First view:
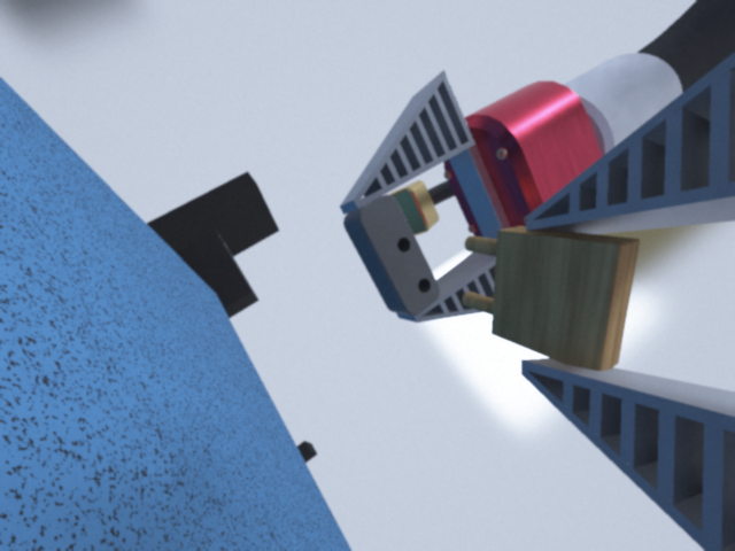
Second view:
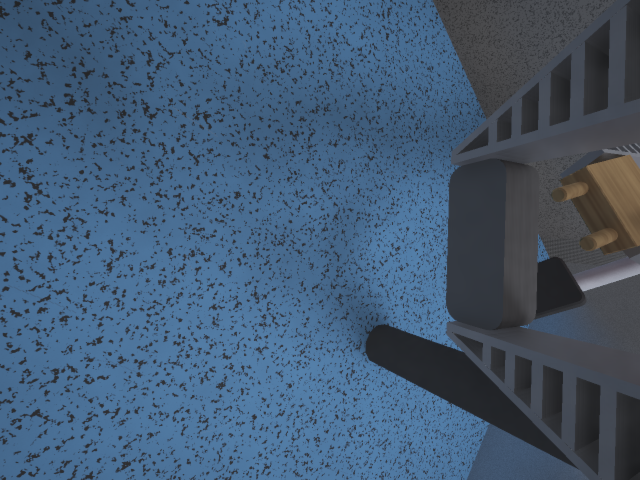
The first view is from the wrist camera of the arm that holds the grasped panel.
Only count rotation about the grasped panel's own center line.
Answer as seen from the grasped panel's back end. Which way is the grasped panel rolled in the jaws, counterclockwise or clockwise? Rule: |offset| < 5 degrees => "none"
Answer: counterclockwise
